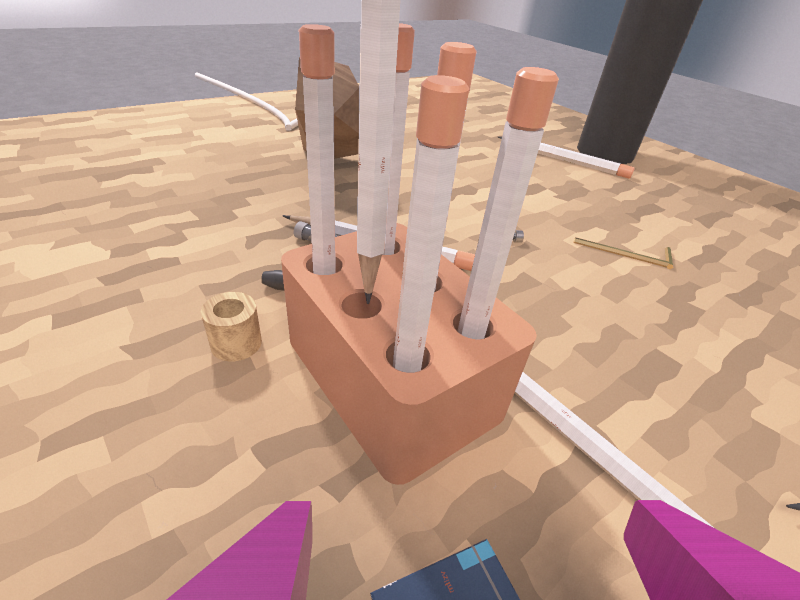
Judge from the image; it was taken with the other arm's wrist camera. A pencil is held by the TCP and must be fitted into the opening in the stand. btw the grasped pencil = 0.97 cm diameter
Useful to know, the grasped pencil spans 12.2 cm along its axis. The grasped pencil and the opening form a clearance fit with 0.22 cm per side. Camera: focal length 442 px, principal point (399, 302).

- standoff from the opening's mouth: 0.1 mm
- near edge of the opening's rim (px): (361, 316)
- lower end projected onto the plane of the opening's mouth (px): (368, 303)
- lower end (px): (368, 303)
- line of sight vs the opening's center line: 50°
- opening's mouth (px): (361, 303)
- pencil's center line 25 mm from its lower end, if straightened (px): (370, 242)
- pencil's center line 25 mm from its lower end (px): (370, 242)

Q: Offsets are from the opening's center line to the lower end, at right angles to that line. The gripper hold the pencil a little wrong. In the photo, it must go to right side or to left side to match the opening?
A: Left side

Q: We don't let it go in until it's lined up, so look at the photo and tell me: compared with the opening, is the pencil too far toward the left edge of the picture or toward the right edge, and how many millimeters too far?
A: Toward the right edge, 2.2 mm
